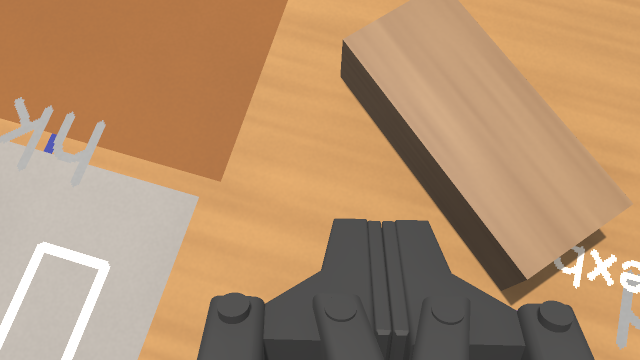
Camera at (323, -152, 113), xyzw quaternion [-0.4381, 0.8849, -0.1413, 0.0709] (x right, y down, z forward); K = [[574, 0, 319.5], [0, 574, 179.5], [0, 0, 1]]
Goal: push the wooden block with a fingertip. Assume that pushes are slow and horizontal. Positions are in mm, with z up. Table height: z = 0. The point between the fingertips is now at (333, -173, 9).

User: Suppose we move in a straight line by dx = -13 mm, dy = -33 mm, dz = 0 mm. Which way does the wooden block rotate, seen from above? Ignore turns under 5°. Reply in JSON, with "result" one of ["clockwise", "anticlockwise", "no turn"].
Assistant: {"result": "anticlockwise"}

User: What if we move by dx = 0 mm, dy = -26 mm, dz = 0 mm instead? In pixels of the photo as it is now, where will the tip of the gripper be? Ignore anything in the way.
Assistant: (485, 167)
